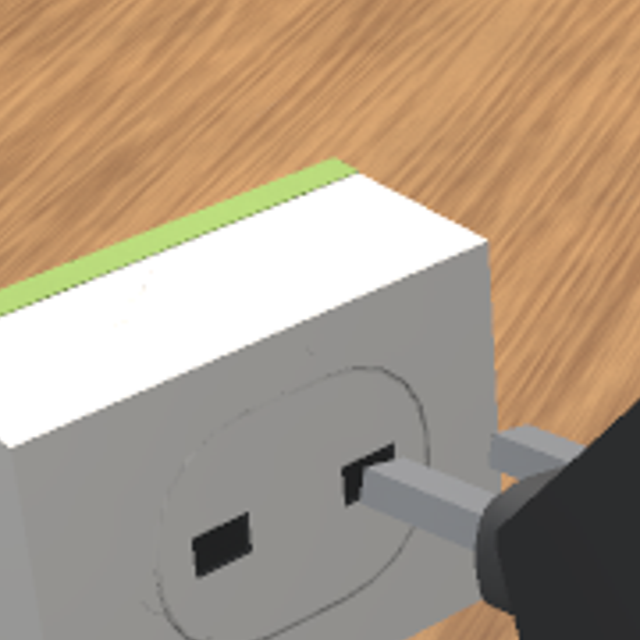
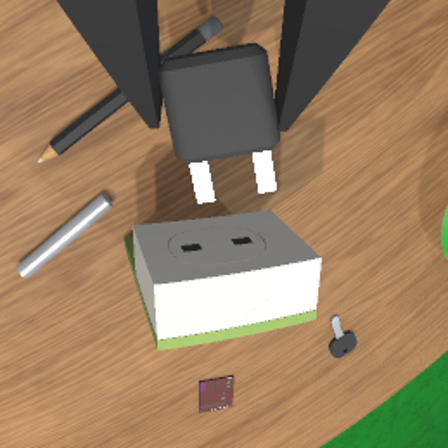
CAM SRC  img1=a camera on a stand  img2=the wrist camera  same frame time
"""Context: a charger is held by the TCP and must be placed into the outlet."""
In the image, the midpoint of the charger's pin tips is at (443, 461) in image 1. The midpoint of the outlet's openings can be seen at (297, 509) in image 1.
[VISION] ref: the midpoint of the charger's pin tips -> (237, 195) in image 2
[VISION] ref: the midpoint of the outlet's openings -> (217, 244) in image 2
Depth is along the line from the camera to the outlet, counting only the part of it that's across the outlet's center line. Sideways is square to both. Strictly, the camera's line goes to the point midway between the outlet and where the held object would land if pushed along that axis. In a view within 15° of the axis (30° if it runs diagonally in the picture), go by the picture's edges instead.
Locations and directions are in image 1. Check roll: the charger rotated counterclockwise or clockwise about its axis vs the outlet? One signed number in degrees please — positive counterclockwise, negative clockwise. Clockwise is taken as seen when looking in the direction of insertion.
-18

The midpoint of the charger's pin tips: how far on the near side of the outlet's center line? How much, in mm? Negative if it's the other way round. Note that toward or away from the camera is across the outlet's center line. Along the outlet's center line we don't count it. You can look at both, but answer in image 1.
+16.3

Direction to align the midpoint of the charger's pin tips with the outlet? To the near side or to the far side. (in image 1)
far side

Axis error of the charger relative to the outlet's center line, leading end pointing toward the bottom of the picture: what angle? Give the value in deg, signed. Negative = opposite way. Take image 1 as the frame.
+8

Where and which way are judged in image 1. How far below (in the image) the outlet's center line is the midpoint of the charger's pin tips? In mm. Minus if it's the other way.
-13.7

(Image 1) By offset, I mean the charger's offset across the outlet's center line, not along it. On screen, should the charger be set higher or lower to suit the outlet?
lower

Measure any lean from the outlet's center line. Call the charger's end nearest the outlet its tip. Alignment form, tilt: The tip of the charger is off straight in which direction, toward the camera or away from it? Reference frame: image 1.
The tip is off straight by 8° toward the camera.

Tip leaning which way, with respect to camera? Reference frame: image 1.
Toward the camera.

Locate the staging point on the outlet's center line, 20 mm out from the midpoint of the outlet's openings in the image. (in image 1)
(400, 579)

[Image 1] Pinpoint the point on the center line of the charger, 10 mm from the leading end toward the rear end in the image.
(516, 490)

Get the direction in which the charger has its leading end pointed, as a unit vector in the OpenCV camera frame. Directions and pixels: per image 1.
[-0.78, -0.31, 0.54]

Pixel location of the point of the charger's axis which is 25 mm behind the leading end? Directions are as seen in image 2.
(224, 130)

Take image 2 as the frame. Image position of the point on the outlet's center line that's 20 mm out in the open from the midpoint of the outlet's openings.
(217, 200)

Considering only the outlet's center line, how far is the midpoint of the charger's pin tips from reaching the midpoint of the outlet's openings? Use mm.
30.5 mm

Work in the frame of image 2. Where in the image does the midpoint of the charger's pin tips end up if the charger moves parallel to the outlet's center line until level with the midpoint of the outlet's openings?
(235, 268)

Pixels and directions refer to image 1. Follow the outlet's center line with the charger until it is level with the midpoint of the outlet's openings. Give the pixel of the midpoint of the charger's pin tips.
(277, 358)

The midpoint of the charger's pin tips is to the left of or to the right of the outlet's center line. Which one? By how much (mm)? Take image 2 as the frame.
7.4 mm right
